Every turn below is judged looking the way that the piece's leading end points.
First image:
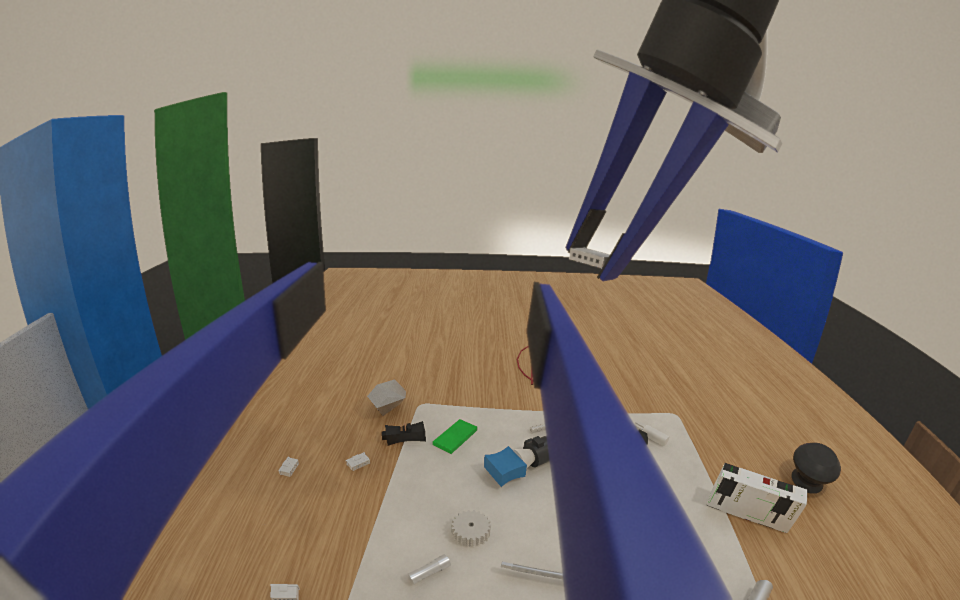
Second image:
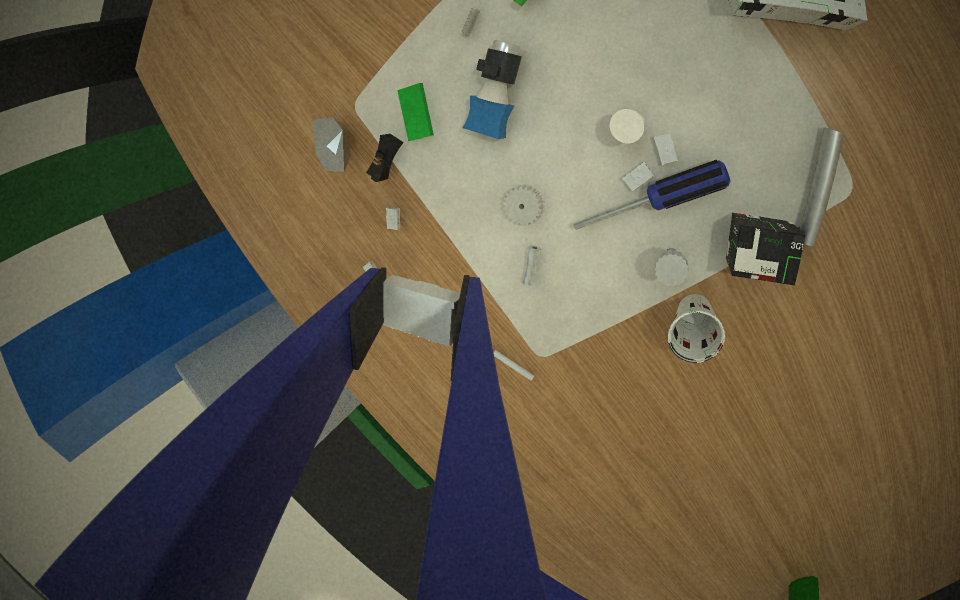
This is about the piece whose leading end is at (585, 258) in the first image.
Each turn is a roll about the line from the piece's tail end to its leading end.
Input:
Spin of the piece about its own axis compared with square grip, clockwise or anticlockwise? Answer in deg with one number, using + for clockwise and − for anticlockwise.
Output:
23
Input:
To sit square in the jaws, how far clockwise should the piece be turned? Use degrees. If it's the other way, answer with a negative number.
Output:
-23
